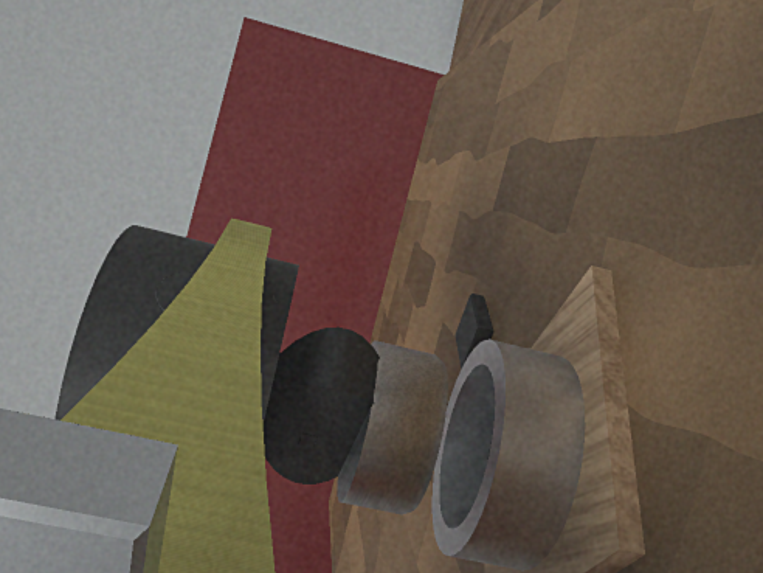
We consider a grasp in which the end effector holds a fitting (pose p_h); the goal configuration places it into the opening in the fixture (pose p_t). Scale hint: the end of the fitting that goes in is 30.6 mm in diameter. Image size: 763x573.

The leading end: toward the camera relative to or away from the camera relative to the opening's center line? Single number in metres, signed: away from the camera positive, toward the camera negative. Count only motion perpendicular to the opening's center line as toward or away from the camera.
+0.0001
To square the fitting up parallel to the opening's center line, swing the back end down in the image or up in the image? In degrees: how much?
0°
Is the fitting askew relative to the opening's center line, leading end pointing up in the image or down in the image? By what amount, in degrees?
0°
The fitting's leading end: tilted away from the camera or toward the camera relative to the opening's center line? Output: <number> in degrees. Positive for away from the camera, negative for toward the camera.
0
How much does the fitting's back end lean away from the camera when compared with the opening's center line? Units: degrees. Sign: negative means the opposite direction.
0
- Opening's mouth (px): (464, 444)
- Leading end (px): (423, 434)
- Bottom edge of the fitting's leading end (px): (407, 511)
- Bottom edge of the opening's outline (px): (448, 527)
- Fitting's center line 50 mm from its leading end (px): (158, 376)
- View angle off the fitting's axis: 77°
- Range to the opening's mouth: 14.3 cm
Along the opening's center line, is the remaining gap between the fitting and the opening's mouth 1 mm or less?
No
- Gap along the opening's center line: 0.0083 m
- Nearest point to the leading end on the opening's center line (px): (423, 435)
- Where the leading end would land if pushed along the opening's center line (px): (464, 443)
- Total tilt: 0°
